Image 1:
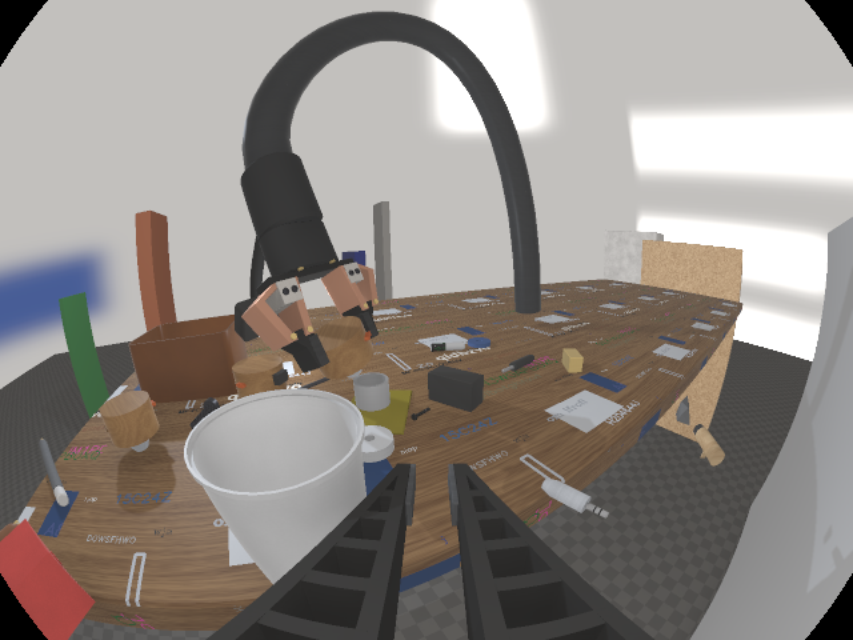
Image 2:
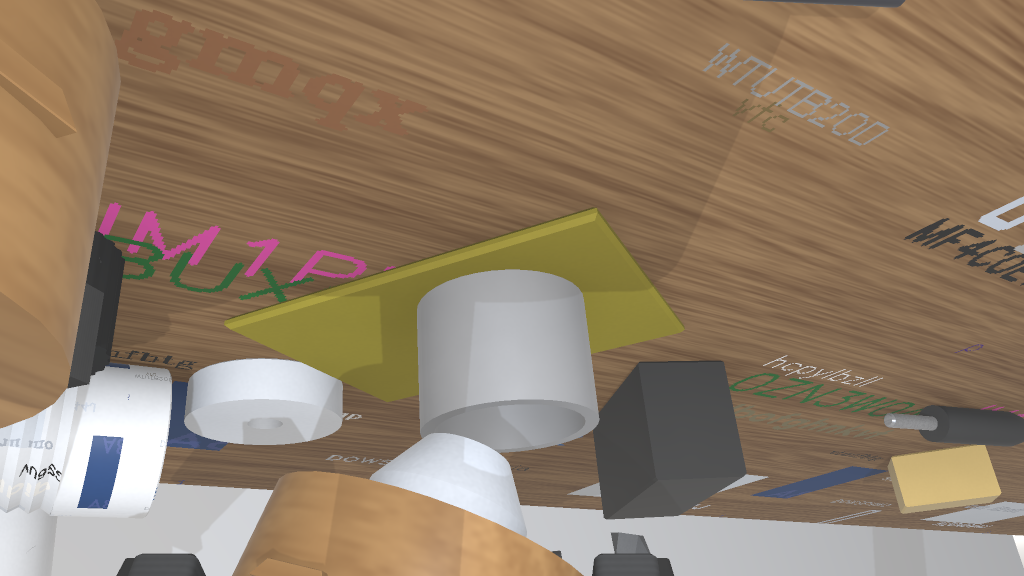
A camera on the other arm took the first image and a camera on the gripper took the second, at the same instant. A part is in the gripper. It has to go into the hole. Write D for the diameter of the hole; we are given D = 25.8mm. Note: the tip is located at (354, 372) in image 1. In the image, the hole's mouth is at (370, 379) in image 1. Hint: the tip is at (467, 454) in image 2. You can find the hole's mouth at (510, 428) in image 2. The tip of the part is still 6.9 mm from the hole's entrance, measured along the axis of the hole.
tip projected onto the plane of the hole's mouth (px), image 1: (355, 379)
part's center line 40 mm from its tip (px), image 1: (333, 334)
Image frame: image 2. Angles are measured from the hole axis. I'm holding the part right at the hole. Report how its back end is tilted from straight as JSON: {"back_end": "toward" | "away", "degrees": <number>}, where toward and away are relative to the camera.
{"back_end": "toward", "degrees": 6}
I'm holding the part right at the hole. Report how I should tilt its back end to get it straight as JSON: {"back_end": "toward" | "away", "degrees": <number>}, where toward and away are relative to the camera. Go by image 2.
{"back_end": "away", "degrees": 6}
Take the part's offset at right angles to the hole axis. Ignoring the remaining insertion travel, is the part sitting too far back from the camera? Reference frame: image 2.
No.
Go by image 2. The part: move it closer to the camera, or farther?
Farther
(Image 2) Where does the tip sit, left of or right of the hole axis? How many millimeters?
left, 7.2 mm
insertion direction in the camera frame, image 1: [0.03, 0.97, 0.23]
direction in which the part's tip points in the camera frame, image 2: [0.30, -0.81, 0.51]
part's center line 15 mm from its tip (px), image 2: (432, 548)
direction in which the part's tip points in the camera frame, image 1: [0.29, 0.82, 0.49]
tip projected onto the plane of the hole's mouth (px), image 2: (464, 411)
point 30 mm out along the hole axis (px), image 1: (367, 346)
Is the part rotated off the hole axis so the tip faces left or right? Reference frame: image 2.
right
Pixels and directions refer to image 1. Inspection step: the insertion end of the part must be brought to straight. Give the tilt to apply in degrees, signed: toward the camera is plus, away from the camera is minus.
13°
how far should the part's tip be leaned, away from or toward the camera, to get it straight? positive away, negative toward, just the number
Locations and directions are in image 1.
-13°
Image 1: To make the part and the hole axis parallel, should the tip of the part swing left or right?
left
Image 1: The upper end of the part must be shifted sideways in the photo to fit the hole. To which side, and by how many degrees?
Right, 19°
